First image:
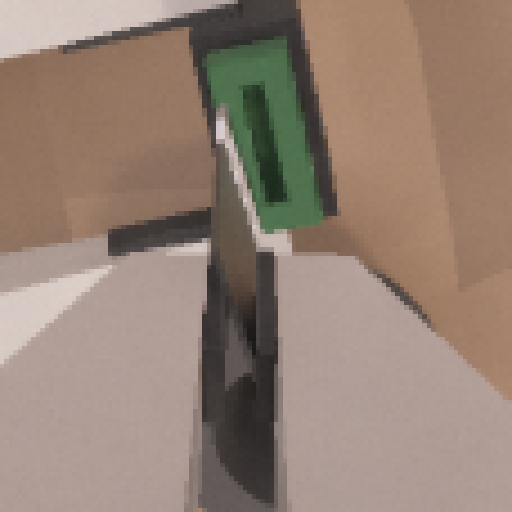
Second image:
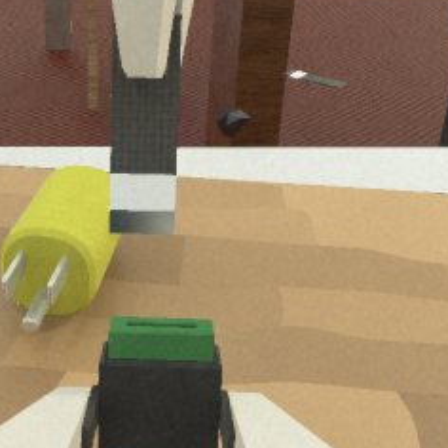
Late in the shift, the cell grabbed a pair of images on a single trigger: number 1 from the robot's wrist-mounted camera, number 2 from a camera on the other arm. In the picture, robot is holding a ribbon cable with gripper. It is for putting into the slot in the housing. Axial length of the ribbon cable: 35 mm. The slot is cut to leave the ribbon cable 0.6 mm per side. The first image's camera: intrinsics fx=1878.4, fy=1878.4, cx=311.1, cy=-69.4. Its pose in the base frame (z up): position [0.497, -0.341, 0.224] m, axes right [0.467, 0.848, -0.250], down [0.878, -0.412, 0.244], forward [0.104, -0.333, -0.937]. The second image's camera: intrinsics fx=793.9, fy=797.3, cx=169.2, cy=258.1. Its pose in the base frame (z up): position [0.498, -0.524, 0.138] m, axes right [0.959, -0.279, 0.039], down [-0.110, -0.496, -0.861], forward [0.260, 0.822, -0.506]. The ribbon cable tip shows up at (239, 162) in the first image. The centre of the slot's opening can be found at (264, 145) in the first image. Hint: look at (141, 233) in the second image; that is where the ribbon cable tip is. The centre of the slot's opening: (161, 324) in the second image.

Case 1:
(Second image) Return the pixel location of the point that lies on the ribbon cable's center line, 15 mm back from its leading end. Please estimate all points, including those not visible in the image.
(144, 143)

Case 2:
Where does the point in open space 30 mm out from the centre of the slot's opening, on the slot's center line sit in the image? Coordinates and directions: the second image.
(167, 151)

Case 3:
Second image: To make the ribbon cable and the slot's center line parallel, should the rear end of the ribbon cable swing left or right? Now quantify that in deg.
0°

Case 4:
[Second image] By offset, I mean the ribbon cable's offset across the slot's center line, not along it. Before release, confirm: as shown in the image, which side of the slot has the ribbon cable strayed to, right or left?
Left

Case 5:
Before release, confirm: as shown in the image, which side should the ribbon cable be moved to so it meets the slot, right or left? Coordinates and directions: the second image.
Right

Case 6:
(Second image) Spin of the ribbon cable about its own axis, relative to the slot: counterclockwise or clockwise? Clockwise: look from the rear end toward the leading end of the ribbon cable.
counterclockwise

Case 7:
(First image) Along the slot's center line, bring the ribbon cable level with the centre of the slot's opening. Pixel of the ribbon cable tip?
(241, 110)

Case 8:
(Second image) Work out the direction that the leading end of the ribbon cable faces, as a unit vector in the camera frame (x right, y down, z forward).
[-0.03, 0.97, 0.24]

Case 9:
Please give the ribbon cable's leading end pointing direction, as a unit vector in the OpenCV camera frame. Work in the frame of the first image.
[-0.03, -0.19, 0.98]

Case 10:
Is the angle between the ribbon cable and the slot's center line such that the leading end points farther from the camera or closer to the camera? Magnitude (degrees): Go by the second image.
0°

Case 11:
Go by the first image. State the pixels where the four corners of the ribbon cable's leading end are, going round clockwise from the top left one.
(217, 107), (226, 105), (262, 217), (253, 220)

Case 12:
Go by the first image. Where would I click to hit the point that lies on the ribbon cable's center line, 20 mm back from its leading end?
(237, 241)

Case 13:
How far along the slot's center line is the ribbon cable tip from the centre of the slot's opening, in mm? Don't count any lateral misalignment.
16 mm

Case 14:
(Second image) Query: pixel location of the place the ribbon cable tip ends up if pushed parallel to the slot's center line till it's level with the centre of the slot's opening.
(139, 326)

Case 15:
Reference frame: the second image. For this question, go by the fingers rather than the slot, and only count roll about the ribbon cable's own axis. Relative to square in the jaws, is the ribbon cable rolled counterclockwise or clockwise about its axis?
counterclockwise

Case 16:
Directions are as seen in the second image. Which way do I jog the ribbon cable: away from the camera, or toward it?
away

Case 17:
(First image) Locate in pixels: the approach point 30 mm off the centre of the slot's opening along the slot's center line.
(266, 255)
